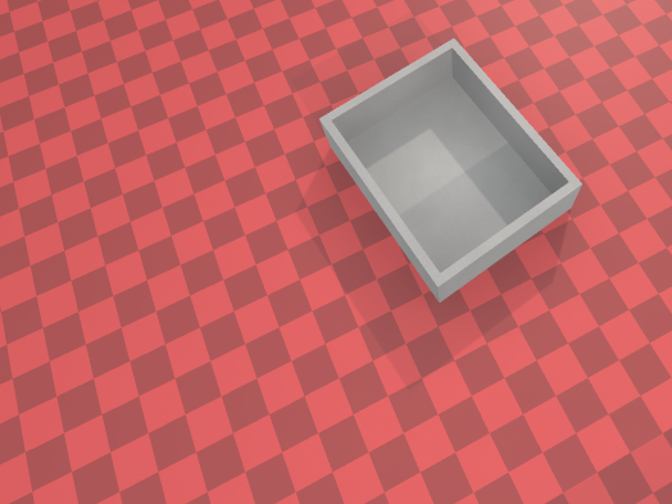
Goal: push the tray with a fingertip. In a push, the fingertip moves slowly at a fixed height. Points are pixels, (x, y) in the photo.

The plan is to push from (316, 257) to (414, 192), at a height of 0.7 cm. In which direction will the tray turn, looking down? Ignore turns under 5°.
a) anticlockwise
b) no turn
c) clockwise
b
